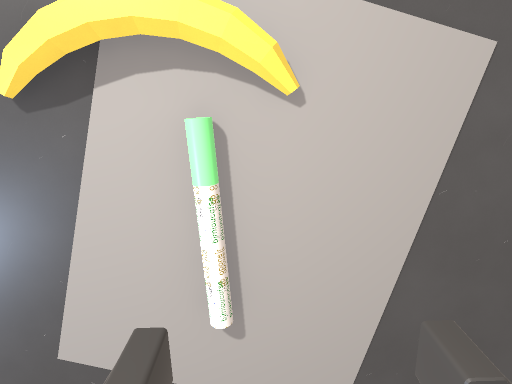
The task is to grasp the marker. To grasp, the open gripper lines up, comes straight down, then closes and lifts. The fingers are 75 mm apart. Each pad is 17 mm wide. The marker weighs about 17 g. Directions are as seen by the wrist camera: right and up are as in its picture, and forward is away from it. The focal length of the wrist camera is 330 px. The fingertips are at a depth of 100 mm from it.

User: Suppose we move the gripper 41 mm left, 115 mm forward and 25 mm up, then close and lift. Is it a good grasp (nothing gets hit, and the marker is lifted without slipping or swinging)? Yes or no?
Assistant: Yes
